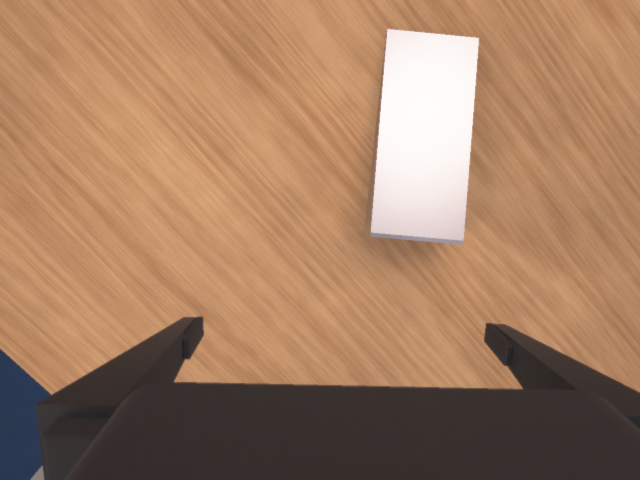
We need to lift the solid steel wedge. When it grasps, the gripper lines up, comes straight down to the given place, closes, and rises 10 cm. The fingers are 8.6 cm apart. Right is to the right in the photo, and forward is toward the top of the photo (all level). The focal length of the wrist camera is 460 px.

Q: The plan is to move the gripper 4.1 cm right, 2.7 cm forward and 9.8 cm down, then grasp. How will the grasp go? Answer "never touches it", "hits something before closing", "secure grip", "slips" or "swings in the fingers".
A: secure grip

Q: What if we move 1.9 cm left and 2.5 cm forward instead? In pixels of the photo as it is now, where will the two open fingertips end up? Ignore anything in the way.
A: [136, 246] and [428, 254]

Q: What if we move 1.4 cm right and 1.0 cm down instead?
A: [253, 313] and [515, 319]

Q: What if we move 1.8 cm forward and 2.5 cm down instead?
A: [218, 249] and [463, 255]

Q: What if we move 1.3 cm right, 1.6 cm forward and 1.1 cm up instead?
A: [238, 284] and [548, 292]

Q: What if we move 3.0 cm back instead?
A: [209, 413] and [477, 418]

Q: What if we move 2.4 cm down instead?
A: [219, 299] and [460, 304]

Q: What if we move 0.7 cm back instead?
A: [205, 347] and [482, 353]

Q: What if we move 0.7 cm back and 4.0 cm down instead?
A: [229, 303] and [446, 307]
